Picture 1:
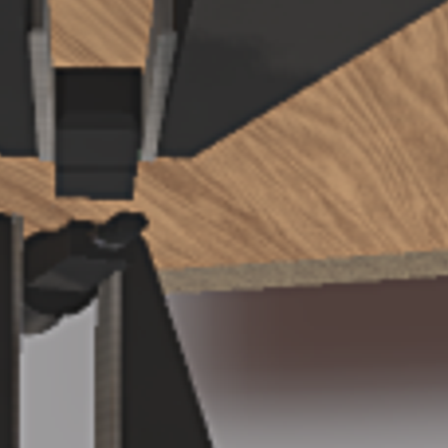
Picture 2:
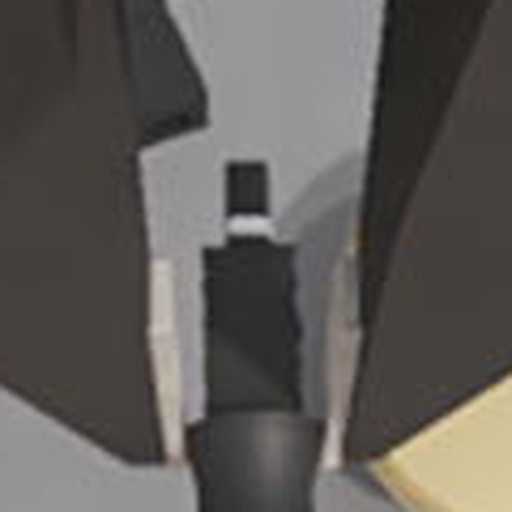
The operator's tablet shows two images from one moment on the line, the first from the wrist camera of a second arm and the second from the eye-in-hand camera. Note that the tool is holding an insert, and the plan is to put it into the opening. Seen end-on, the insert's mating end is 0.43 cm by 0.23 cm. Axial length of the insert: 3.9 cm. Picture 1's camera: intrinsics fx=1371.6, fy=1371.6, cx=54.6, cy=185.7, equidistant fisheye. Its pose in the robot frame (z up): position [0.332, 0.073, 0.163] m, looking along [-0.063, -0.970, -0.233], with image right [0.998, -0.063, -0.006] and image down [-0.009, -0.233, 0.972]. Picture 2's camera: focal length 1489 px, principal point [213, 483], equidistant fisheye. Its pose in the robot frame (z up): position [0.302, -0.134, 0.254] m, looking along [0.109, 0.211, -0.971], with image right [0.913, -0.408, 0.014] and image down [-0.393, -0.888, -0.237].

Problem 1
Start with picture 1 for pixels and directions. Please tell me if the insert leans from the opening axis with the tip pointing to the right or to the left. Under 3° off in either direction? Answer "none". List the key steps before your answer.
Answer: Tip at [132, 220]
30 mm back along its center line: [46, 279]
If it were straight, that would be at [123, 280]
The difference has a component of 76.6 px to the left
At about 7.41 px/mm, that's 76.6 / 7.41 = 10.3 mm
Its rear end leans asin(10.3 / 30) = 20° that way, so its tip points to the right
So: Right
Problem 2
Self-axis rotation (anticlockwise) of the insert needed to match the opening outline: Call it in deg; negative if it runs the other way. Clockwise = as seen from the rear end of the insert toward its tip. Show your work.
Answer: Across its tip, its midline runs from [132, 211] to [132, 229]
Matched to the opening, that would run from [132, 211] to [132, 229]
So it's rolled about 0°
So: 0
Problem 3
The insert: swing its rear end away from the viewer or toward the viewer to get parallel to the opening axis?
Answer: Away
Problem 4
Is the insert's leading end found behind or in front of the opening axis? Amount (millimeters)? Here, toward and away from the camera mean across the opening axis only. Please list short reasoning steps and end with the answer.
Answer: Picture 1: tip at [132, 220], opening at [94, 172]
Picture 2: tip at [246, 165], opening at [170, 125]
Let g be the gap along the axis, d the offset away from picture 1's camera, and s the offset to the right in picture 1
s ≈ 4.8 mm
In picture 1 it looks 5.3 mm out along the axis: 0.31 g - 0.95 d + 0.05 s = 5.3
In picture 2 it looks 6.2 mm out along the axis: 0.87 g + 0.49 d + 0.04 s = 6.2
Solving: g = 8.4 mm, d = -2.6 mm
So: 2.6 mm in front
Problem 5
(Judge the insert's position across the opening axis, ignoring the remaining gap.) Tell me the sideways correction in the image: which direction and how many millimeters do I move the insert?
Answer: Left, 4.8 mm
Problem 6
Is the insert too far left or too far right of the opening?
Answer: right
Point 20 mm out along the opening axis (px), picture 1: [92, 222]
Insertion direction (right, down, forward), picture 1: [-0.01, -0.30, -0.95]
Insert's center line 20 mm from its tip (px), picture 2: [251, 365]
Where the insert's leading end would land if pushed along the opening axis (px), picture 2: [213, 94]
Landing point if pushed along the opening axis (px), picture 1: [135, 199]
